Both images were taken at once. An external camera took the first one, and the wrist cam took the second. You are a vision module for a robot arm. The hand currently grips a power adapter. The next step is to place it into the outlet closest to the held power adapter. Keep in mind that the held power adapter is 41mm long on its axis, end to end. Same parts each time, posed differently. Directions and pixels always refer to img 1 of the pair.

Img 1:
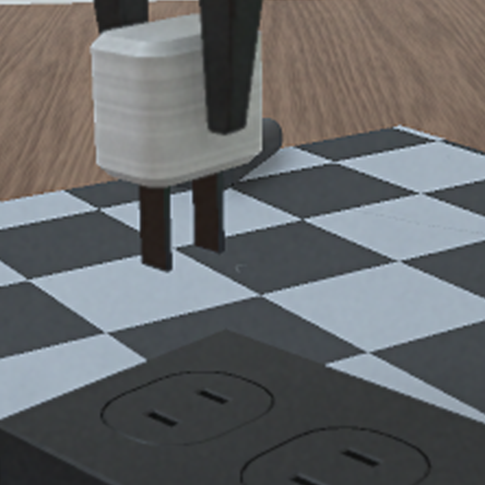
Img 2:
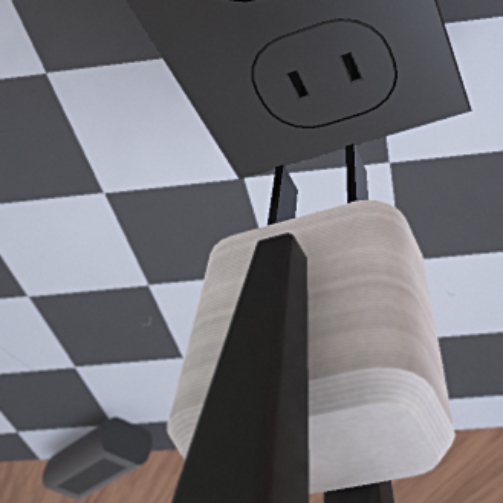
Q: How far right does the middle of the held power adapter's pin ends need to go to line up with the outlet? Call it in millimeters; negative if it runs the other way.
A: 0.0
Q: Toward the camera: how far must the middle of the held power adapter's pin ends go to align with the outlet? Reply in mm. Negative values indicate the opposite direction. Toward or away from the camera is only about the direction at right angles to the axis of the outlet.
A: 0.0
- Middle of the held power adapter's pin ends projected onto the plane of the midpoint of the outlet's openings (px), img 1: (187, 406)

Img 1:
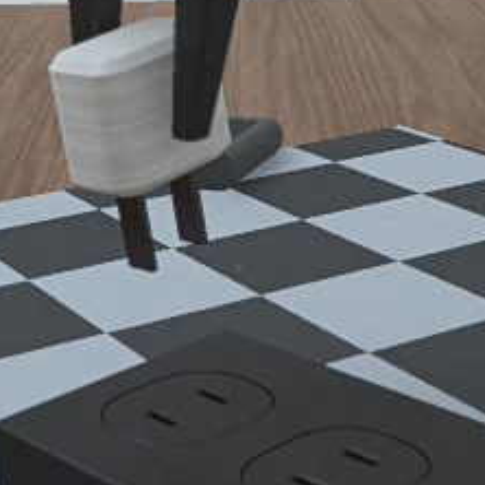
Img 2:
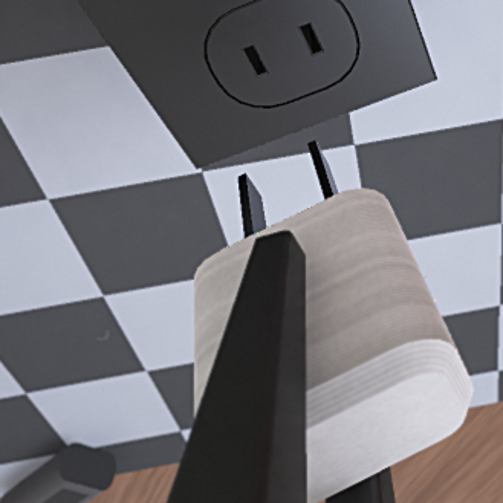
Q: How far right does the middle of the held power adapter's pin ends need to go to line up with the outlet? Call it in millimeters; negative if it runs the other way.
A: +2.5
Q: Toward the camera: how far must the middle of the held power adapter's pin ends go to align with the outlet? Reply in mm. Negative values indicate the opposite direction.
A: +7.6
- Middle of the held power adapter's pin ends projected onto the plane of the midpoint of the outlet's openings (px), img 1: (173, 389)

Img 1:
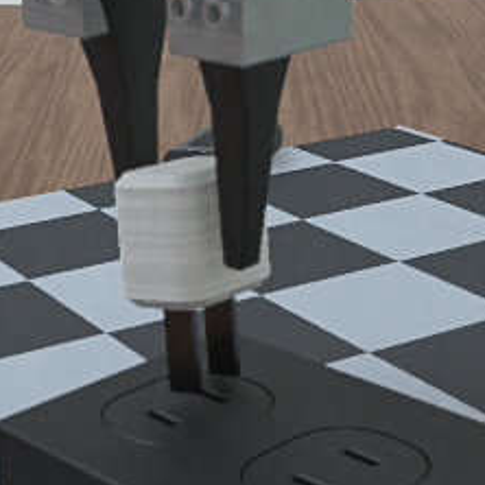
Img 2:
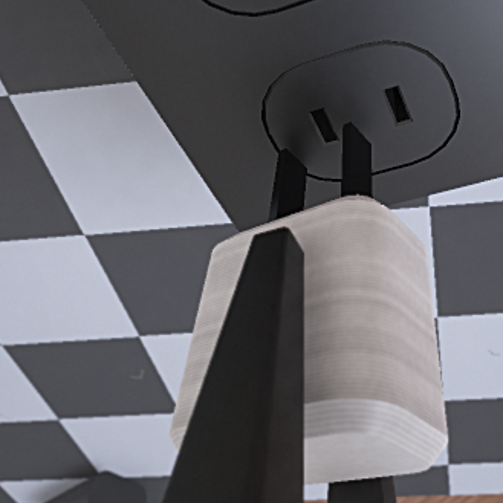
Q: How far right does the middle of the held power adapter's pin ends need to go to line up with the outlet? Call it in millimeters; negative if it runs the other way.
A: -3.4
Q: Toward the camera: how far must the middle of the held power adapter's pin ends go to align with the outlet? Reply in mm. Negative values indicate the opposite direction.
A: +7.0
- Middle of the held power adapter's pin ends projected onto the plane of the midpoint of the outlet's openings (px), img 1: (206, 389)

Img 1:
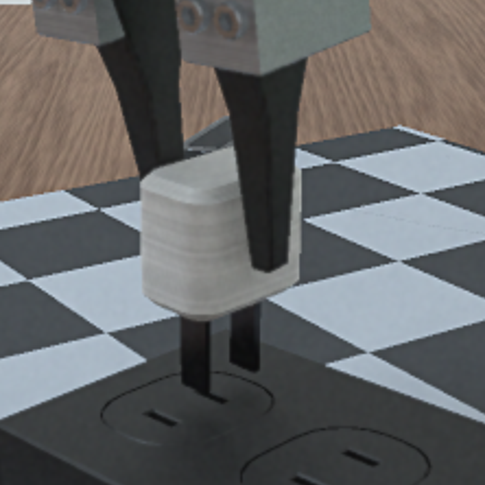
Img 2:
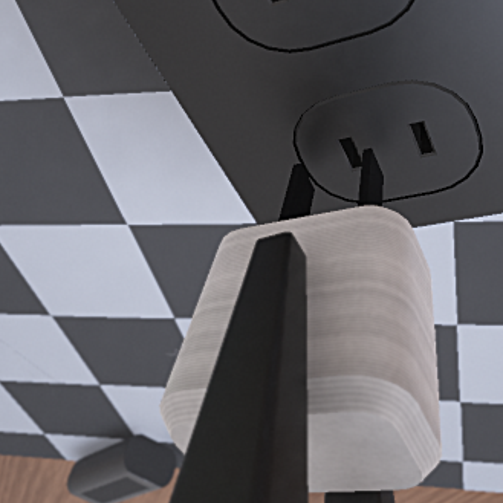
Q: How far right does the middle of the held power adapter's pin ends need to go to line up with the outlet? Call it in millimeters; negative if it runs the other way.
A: -6.1
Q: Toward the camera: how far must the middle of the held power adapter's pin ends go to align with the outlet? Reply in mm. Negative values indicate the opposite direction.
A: +6.0
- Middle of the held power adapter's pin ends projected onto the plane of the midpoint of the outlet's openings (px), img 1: (220, 391)

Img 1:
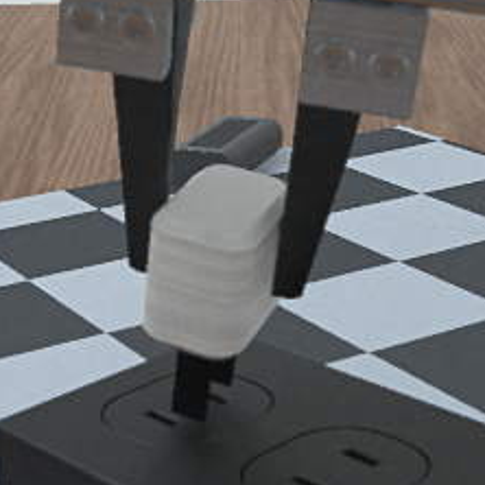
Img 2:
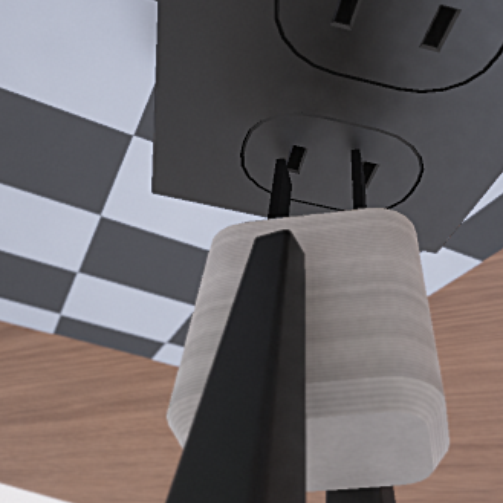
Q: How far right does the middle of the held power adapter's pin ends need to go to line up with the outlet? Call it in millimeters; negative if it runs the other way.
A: -2.6
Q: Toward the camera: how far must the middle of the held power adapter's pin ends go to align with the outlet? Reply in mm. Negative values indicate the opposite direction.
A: +0.2
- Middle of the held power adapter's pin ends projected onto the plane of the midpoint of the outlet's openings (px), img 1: (202, 405)

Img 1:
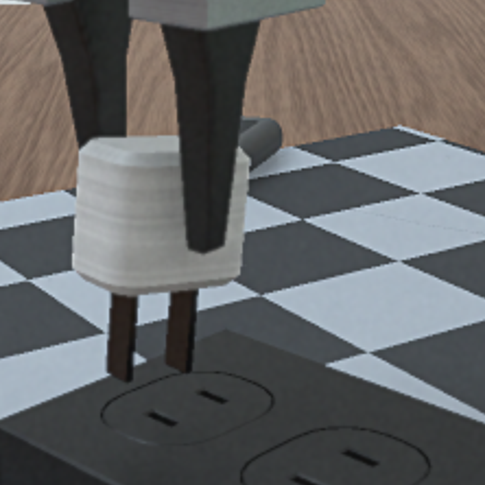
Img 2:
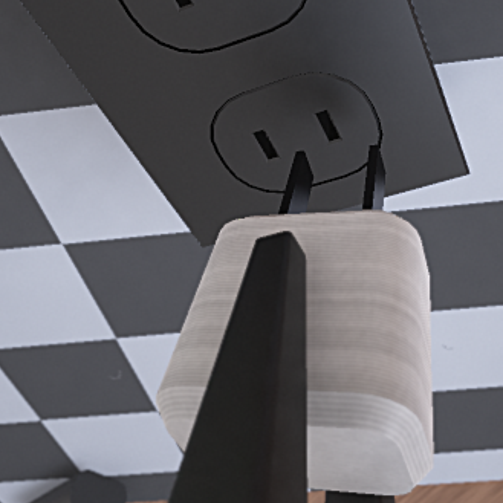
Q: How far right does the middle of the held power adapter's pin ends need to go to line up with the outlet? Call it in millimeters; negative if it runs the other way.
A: +6.8
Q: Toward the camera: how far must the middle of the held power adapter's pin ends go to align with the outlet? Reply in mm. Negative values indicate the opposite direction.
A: -5.5
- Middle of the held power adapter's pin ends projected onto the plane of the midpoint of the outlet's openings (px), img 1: (150, 421)
